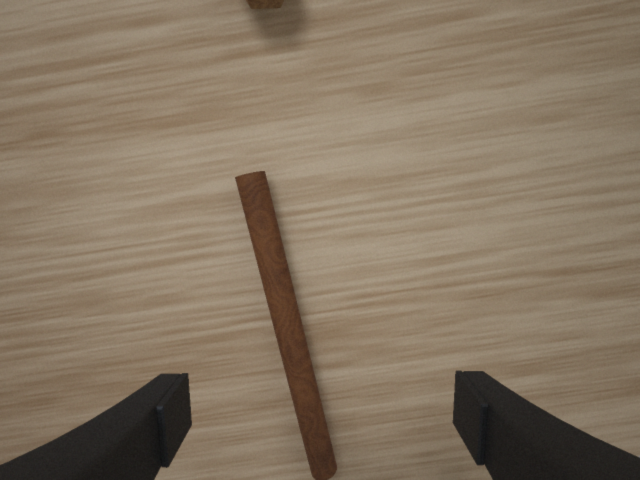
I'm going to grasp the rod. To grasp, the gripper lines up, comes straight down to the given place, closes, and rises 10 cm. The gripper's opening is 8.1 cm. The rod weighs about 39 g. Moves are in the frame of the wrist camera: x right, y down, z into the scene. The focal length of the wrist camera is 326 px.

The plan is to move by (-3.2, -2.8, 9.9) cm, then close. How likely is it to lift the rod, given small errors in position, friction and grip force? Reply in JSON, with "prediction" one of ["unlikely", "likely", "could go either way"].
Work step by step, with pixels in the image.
Open fingertips: (202, 274) and (335, 273)
Their height above the table: 2.7 cm
Way in: clear.
Between the pads: nothing. They close 0.8 cm short of it.
Answer: {"prediction": "unlikely"}

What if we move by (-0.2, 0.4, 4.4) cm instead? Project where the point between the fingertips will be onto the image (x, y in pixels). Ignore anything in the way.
(316, 357)

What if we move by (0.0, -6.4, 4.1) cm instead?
(321, 205)

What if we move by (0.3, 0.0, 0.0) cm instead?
(331, 397)

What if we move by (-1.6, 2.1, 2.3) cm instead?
(278, 425)

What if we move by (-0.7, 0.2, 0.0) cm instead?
(299, 403)

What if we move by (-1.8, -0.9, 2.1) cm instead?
(273, 345)
